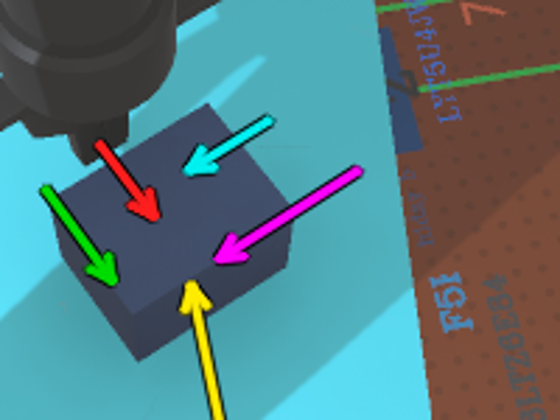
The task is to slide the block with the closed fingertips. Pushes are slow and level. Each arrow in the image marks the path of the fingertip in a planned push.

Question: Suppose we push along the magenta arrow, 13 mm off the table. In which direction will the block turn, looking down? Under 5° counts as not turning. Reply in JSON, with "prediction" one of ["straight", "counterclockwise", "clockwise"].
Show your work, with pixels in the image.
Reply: The push goes from (357, 171) to (219, 259).
In the image, it goes mostly left.
The center of mass is at (172, 234). Projected to the push's height, it's at (172, 246).
The push's line passes below the center of mass.
Pushing left, below the center of mass, turns it clockwise.
Answer: {"prediction": "clockwise"}
